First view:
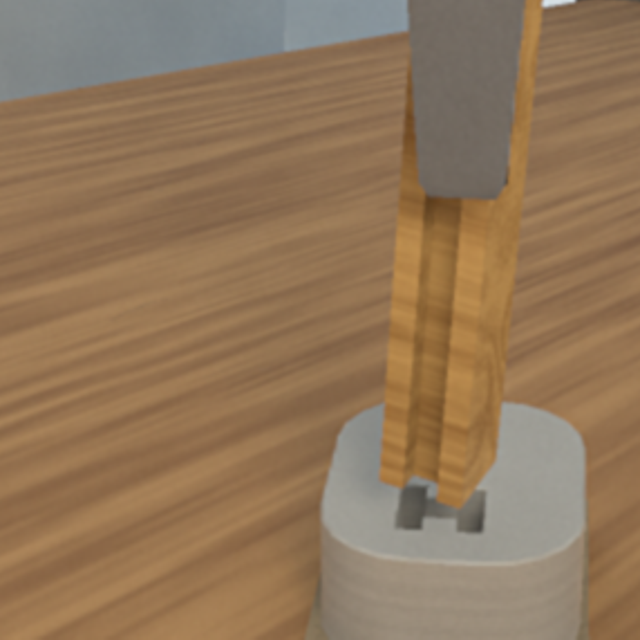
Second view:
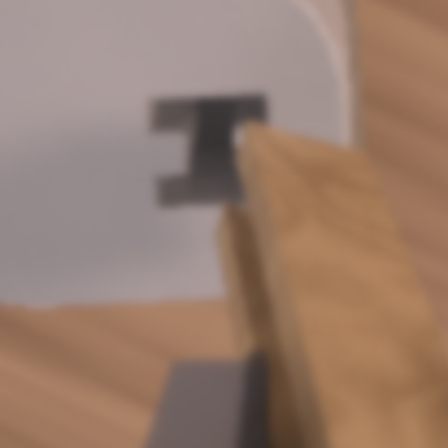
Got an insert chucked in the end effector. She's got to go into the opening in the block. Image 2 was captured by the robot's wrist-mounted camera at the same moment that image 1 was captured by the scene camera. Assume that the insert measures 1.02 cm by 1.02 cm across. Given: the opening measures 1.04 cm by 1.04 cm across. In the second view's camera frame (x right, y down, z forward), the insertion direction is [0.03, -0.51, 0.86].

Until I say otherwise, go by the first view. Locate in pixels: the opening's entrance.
(441, 508)
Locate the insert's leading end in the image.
(438, 473)
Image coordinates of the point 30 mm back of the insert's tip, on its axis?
(457, 250)
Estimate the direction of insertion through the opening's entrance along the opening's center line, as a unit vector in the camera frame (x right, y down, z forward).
[-0.02, 0.95, 0.31]
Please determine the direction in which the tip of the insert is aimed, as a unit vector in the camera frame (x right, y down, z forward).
[-0.07, 0.89, 0.45]
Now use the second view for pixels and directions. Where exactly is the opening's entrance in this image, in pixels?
(210, 152)
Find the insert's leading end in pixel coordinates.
(288, 190)
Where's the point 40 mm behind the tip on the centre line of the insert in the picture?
(350, 405)
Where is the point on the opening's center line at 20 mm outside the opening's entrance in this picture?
(193, 255)
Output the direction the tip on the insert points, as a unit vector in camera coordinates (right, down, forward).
[-0.11, -0.45, 0.89]
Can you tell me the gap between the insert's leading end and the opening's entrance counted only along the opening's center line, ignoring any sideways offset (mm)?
8.6 mm
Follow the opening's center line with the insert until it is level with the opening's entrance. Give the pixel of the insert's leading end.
(292, 149)
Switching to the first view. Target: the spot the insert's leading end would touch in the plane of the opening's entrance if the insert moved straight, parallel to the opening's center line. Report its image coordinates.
(436, 538)
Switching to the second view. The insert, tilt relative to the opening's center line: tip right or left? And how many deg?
left, 7°
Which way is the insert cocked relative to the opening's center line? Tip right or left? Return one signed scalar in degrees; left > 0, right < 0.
7
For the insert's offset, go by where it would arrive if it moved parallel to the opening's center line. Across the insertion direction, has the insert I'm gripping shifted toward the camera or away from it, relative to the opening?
It has shifted toward the camera.
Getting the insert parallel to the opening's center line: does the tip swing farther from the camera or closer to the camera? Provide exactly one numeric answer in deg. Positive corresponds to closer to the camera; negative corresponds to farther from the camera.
5
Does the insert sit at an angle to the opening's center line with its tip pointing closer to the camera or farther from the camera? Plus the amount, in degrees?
farther, 5°
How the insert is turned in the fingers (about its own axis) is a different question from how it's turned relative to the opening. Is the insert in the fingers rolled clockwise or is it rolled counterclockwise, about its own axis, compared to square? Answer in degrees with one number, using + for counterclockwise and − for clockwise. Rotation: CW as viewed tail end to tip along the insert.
-17
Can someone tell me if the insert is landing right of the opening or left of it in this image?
It's landing right of it.
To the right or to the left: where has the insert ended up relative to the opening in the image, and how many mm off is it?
To the right, 7.0 mm
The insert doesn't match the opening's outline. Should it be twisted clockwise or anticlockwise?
anticlockwise
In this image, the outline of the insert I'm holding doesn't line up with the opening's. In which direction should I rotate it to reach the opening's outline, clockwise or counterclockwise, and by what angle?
Counterclockwise, 20°.
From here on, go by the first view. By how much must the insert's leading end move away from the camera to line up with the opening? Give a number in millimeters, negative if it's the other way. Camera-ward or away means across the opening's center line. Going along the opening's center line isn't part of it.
7.1
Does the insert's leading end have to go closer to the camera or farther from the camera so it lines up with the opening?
farther
